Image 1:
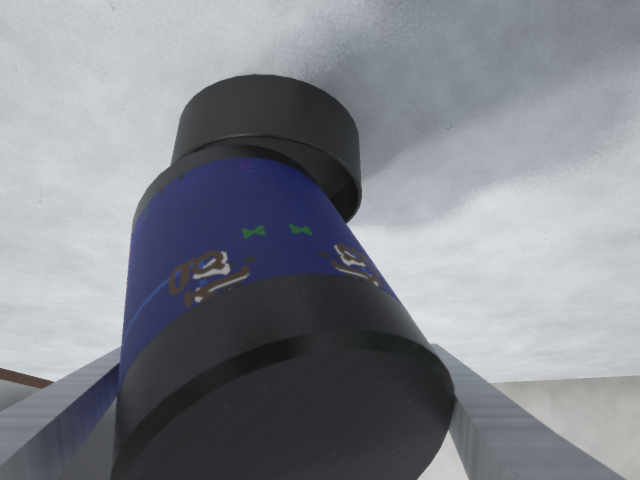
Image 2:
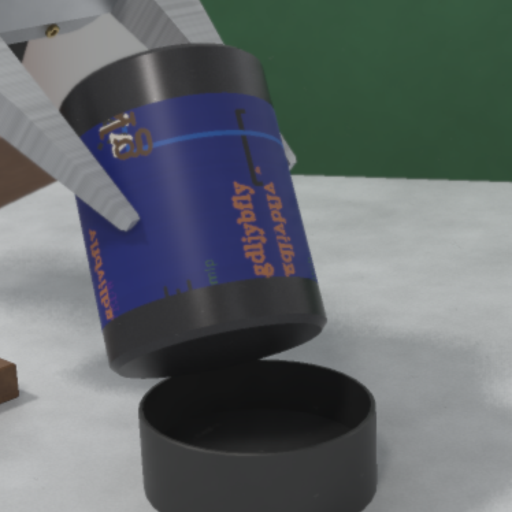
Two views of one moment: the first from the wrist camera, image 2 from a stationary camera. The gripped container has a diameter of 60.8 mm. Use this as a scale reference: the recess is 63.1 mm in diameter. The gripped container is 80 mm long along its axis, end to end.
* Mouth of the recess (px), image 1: x=266, y=200
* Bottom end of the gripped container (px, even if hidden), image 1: x=235, y=234
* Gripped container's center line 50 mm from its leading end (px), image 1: x=268, y=347
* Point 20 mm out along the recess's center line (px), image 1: x=262, y=251
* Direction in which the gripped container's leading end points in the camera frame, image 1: [-0.30, -0.52, 0.80]
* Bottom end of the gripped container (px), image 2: x=219, y=352
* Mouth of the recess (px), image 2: x=255, y=402
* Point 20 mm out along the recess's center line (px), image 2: x=252, y=335
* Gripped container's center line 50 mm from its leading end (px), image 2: x=180, y=183
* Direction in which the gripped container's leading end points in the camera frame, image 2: [0.19, 0.94, -0.27]
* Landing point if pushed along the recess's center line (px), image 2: x=222, y=408
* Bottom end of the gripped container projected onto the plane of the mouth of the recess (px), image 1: x=240, y=191
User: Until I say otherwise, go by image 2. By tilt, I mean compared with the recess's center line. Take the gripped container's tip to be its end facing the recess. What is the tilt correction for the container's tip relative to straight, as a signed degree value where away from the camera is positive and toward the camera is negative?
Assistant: +31°
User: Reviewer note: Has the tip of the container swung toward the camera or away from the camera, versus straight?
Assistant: The tip has swung 31° toward the camera.
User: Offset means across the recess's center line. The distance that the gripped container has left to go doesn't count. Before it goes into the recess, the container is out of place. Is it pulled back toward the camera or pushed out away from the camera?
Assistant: Pulled back
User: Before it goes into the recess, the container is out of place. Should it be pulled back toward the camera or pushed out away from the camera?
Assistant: Pushed out
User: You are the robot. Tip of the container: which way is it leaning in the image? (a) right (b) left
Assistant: a
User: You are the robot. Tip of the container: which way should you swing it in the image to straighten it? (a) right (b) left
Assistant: b
